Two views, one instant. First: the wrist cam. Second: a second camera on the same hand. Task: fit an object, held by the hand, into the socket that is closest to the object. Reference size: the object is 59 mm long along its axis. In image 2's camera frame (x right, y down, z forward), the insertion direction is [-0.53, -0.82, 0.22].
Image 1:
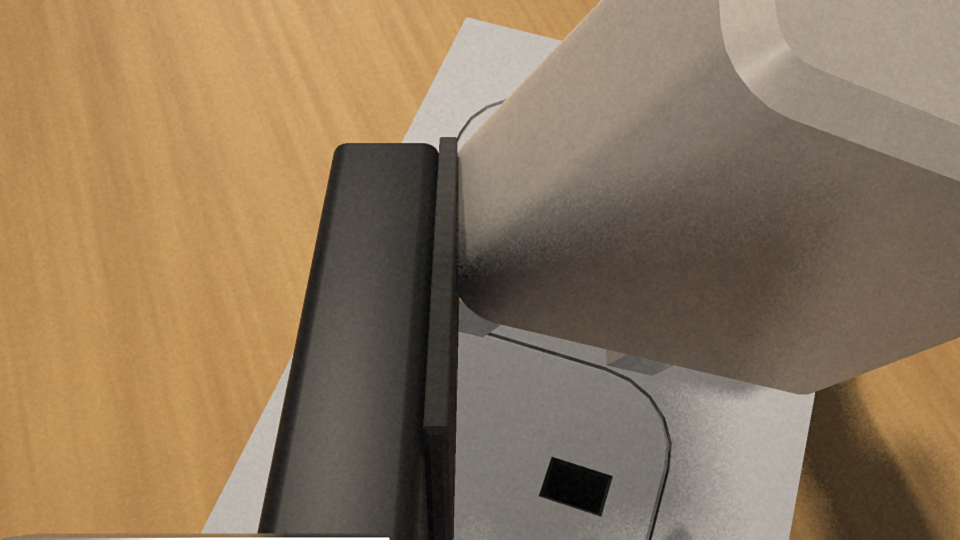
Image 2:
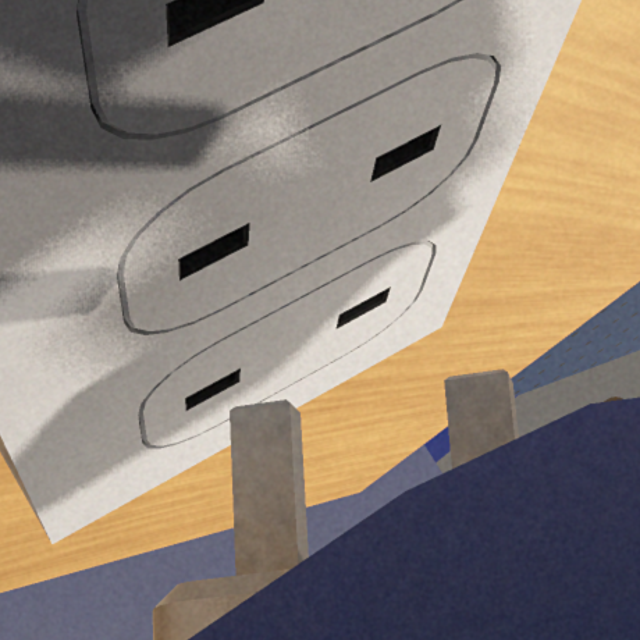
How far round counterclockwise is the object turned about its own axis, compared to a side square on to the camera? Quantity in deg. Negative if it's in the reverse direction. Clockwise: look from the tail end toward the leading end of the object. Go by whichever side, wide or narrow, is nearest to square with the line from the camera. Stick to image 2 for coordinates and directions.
12
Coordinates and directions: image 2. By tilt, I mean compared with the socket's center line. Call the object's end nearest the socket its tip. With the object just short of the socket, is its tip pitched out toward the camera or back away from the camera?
Back away from the camera
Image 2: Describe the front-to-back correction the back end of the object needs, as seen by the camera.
Leaning away from the camera
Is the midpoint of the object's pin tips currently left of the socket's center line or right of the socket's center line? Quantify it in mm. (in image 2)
Left, 5.4 mm
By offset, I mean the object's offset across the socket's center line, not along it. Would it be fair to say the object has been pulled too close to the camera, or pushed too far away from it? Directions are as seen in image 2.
pushed
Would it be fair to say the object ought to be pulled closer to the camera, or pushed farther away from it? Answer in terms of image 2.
pulled
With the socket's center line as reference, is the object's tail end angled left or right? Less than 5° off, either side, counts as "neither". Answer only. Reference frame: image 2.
Left
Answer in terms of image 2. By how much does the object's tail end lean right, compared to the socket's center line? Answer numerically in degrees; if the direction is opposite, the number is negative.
-27
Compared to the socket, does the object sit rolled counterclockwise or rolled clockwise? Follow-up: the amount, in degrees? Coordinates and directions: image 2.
Counterclockwise, 19°
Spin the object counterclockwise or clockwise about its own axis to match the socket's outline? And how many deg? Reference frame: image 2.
Clockwise, 19°
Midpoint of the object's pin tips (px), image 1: (544, 336)
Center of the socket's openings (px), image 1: (489, 458)
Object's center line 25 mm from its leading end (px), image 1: (681, 250)
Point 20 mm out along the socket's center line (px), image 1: (493, 378)
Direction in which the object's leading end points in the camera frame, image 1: [-0.46, 0.37, 0.81]
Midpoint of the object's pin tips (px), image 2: (370, 392)
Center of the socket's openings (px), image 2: (311, 201)
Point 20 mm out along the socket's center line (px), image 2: (420, 368)
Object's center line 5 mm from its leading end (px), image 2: (373, 440)
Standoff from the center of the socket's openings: 17.9 mm
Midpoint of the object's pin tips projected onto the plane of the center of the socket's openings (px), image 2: (279, 249)
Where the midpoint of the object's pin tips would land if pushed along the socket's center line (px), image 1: (534, 409)
